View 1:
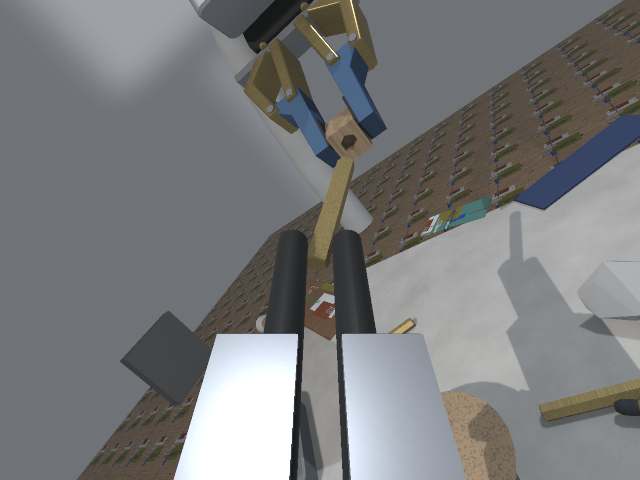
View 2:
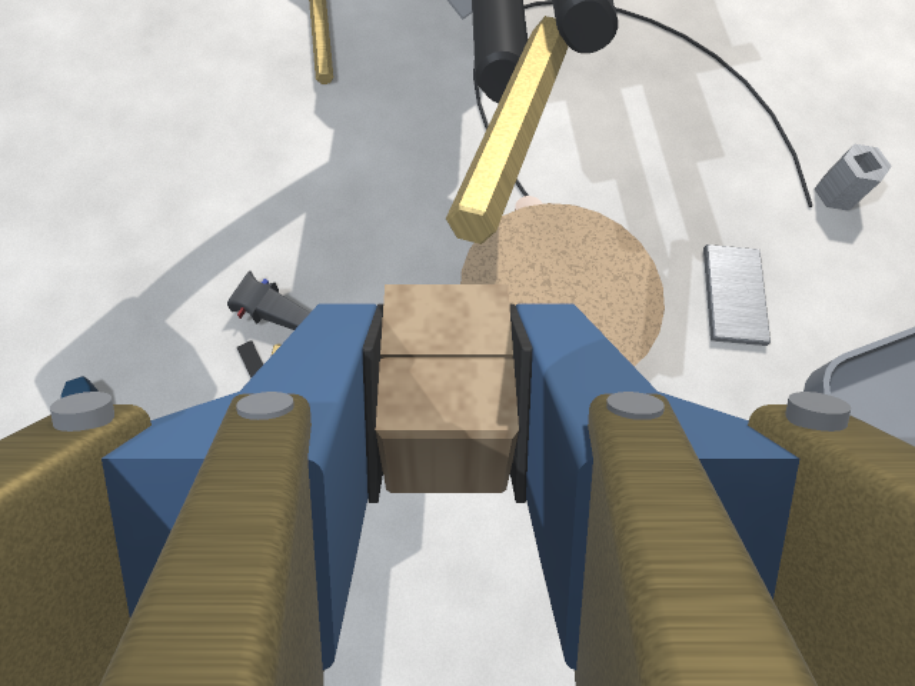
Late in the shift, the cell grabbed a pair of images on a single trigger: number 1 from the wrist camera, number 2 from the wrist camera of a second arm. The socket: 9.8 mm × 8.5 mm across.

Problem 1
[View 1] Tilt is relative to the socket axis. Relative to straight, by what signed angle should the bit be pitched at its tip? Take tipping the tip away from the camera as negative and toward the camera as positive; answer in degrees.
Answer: -9°
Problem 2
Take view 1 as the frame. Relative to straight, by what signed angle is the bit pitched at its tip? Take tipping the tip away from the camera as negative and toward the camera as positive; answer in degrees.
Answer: +9°
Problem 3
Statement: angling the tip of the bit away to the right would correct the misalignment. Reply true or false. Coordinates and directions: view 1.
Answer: false
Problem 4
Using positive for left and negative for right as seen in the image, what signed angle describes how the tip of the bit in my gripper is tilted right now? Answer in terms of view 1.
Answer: -16°
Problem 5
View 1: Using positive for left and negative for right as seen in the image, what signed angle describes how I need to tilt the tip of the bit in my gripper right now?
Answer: 16°
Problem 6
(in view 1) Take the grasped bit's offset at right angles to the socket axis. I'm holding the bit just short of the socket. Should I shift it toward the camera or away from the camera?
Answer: I should shift it toward the camera.
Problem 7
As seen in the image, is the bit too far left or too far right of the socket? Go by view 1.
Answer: Too far left
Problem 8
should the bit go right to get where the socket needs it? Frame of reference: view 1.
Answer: yes
